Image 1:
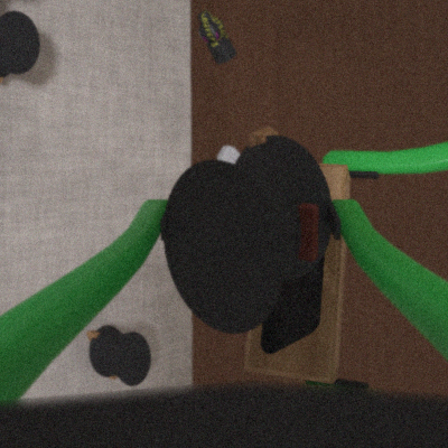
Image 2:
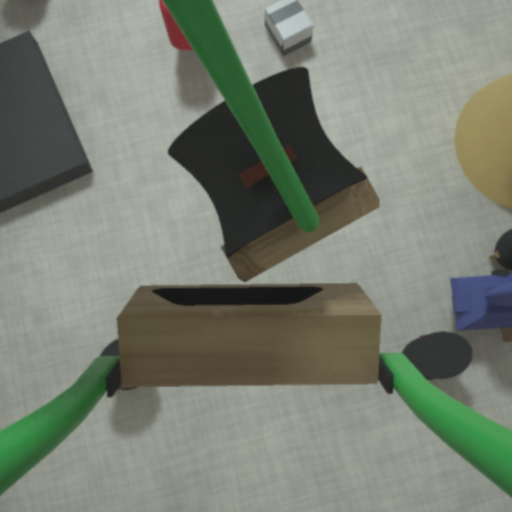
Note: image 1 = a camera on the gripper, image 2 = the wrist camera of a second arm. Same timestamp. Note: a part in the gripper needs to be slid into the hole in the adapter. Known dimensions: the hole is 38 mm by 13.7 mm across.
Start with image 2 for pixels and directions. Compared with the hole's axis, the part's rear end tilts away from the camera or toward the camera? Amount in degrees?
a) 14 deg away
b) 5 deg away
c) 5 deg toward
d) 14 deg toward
a

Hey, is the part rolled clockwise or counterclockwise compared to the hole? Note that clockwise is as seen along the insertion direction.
Clockwise

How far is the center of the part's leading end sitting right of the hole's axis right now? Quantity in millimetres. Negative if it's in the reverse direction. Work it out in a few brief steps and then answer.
Leading end at (311, 245), hole at (237, 295)
Gap along the axis ≈ 10.5 mm
Pushed straight in, it lands at (310, 293)
Its miss has a component of 73.0 px right
Scale that way ≈ 4.66 px/mm
Offset = 73.0 / 4.66 = 15.7 mm
So: 15.7

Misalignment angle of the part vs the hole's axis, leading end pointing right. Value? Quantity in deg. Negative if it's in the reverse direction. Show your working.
Leading end at (311, 245)
10 mm back along its center line: (288, 204)
If it were straight, that would be at (312, 197)
The difference has a component of 23.6 px left
At about 4.82 px/mm, that's 23.6 / 4.82 = 4.9 mm
Its rear end leans asin(4.9 / 10) = 29° that way, so its leading end points right
So: 29

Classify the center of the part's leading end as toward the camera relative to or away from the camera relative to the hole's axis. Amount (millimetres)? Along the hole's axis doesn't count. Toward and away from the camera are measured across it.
Away, 2.0 mm

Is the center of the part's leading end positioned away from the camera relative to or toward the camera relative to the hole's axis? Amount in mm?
Away, 2.0 mm

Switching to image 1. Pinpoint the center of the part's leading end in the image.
(289, 200)

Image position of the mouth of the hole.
(295, 273)

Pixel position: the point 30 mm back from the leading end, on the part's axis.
(224, 245)

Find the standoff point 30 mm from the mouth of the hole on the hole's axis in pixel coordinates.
(272, 260)

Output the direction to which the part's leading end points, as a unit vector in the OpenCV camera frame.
[0.46, -0.17, 0.87]

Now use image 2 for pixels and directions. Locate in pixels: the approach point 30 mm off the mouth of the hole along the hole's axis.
(234, 151)

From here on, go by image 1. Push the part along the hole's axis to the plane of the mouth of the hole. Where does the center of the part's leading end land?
(296, 209)
